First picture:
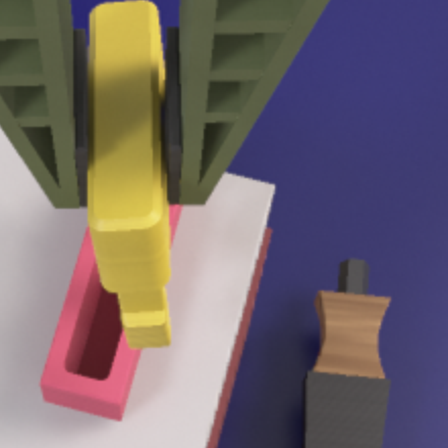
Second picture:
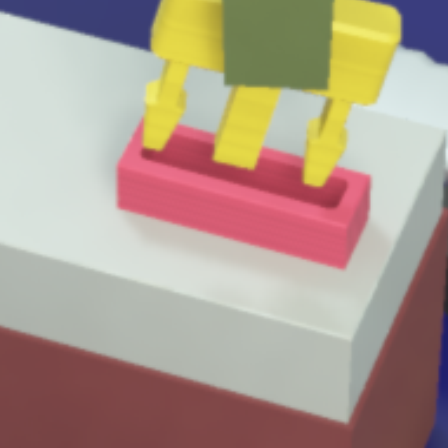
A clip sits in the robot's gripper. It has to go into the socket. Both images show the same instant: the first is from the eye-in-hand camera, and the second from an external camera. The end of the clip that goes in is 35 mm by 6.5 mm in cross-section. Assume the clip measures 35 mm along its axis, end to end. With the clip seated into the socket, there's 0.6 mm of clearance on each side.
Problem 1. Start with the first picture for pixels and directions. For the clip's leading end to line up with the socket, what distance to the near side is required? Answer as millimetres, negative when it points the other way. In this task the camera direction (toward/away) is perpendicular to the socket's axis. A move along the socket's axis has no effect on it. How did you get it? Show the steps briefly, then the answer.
The first picture: leading end at (148, 261), socket at (115, 273)
The second picture: leading end at (233, 154), socket at (243, 169)
Let g be the gap along the axis, d the offset away from the first picture's camera, and s the offset to the right in the first picture
s ≈ 5.4 mm
In the first picture it looks 1.6 mm out along the axis: 0.36 g + 0.93 d - 0.03 s = 1.6
In the second picture it looks 2.4 mm out along the axis: 0.7 g - 0.03 d - 0.72 s = 2.4
Solving: g = 8.9 mm, d = -1.6 mm
Final answer: -1.6
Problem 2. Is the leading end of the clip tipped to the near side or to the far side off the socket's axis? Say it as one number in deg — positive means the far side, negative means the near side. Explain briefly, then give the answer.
Leading end at (148, 261)
30 mm back along its center line: (127, 131)
If it were straight, that would be at (149, 176)
The difference has a component of 48.5 px to the far side
At about 6.86 px/mm, that's 48.5 / 6.86 = 7.1 mm
Its upper end leans asin(7.1 / 30) = 14° that way, so its leading end points to the near side
Final answer: -14
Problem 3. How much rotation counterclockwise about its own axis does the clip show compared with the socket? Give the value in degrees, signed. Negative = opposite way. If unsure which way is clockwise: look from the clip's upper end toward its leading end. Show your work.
Across its leading end, its midline runs from (127, 262) to (169, 259)
Matched to the socket, that would run from (128, 257) to (168, 264)
So it's rolled about 17° counterclockwise
Final answer: 17
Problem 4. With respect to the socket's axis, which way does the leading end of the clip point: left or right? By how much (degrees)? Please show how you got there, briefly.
Leading end at (148, 261)
30 mm back along its center line: (127, 131)
If it were straight, that would be at (149, 176)
The difference has a component of 21.2 px left
At about 7.44 px/mm, that's 21.2 / 7.44 = 2.8 mm
Its upper end leans asin(2.8 / 30) = 5° that way, so its leading end points right
Final answer: right, 5 degrees
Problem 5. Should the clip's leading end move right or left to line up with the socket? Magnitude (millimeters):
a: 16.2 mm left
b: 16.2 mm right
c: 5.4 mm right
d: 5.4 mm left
d
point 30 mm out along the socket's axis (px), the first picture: (110, 195)
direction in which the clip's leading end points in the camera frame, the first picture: [0.11, 0.46, 0.88]
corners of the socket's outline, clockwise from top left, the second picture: (153, 127), (350, 180), (336, 211), (137, 157)
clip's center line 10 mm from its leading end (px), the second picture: (248, 110)
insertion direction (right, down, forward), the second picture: [-0.04, 0.75, 0.67]
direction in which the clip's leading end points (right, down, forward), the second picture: [-0.27, 0.77, 0.57]
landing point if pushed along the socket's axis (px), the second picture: (232, 191)
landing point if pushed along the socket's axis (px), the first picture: (148, 281)
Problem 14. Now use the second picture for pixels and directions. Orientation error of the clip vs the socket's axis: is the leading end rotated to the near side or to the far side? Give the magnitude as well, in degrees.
near side, 5 degrees
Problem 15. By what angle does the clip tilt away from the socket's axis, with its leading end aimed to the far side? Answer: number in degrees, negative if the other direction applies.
-5
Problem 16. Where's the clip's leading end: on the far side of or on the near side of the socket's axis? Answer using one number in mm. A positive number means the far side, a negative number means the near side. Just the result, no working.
-5.3
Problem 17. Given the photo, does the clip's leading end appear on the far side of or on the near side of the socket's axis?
near side
